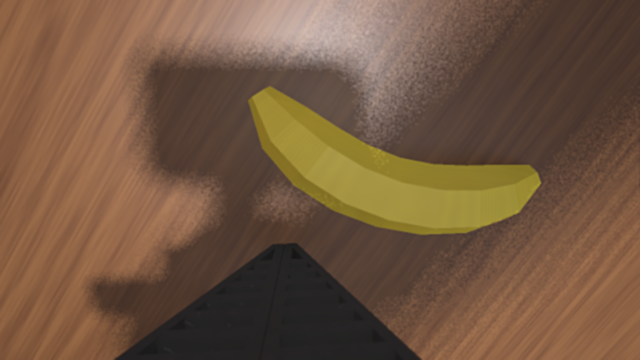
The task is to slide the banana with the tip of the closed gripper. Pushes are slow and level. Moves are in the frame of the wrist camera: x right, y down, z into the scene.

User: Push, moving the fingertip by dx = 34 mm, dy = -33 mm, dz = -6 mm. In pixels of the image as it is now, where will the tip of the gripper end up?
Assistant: [372, 177]

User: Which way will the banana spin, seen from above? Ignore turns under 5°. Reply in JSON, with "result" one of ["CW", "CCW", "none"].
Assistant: {"result": "CW"}

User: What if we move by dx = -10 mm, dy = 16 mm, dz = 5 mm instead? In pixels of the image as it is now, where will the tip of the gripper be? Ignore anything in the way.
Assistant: [263, 296]
